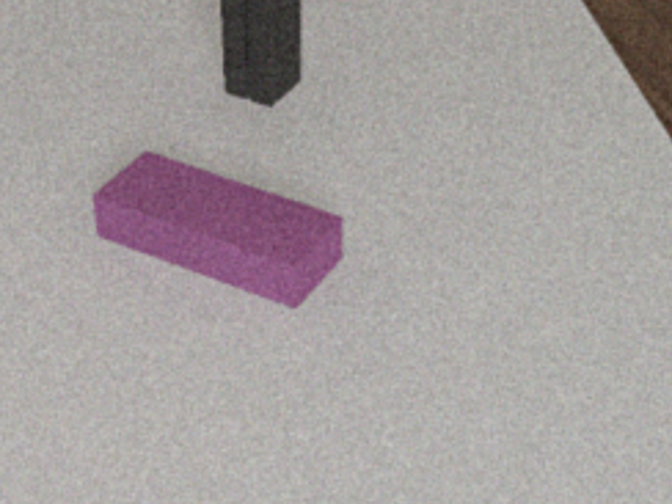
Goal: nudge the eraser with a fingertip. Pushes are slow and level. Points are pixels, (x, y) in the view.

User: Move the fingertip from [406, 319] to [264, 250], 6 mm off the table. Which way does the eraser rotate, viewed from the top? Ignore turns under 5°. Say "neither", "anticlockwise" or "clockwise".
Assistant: neither
